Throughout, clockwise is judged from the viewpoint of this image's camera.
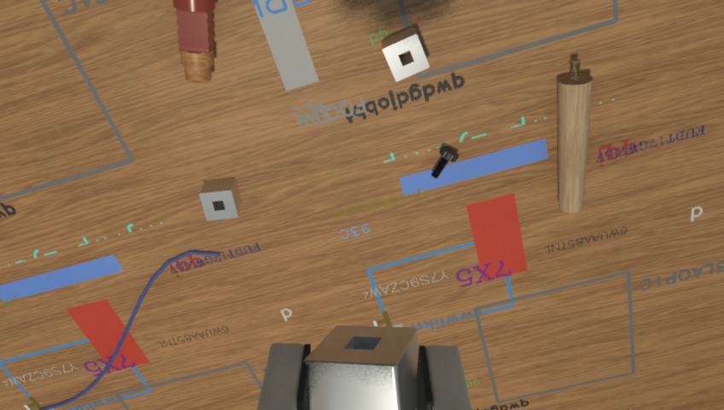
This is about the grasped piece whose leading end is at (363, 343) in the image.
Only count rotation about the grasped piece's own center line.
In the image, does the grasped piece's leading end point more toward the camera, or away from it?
Toward

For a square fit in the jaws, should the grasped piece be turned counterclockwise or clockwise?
Counterclockwise

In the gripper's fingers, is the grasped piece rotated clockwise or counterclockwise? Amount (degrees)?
18 deg clockwise
